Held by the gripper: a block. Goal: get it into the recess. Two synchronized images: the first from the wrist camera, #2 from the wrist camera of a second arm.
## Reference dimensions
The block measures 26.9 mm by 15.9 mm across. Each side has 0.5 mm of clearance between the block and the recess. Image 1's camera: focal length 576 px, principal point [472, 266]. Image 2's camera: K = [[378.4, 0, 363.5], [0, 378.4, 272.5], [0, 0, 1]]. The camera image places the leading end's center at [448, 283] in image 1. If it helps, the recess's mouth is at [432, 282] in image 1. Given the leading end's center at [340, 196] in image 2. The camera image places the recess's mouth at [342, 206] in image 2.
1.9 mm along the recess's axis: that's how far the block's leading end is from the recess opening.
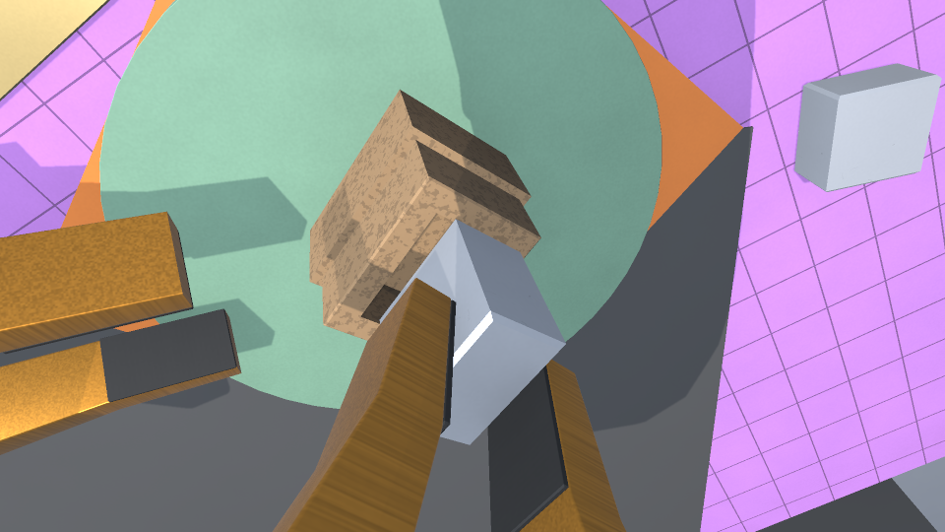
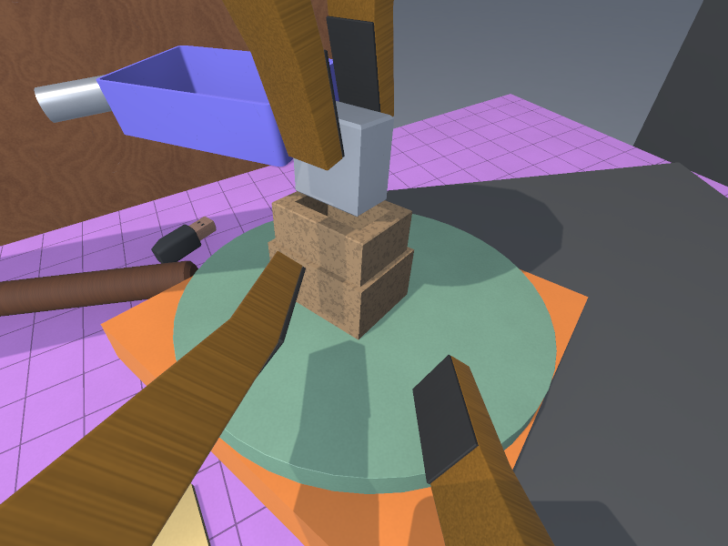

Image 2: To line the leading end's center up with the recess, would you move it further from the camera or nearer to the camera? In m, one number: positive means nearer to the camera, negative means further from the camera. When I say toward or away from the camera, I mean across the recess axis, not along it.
0.003

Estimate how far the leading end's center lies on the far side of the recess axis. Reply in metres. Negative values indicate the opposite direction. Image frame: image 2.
0.003

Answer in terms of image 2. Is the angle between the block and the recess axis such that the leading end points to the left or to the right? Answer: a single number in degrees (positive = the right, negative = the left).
0
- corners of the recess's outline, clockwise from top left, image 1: [436, 212], [505, 248], [428, 342], [360, 316]
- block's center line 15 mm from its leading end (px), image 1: [463, 334]
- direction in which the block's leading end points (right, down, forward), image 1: [-0.22, -0.58, 0.78]
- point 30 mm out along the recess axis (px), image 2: [343, 113]
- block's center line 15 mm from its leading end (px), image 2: [341, 153]
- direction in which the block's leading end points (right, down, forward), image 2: [-0.05, 0.79, 0.61]
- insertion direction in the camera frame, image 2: [-0.05, 0.79, 0.61]
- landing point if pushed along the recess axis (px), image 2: [340, 201]
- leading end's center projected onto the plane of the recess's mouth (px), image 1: [446, 278]
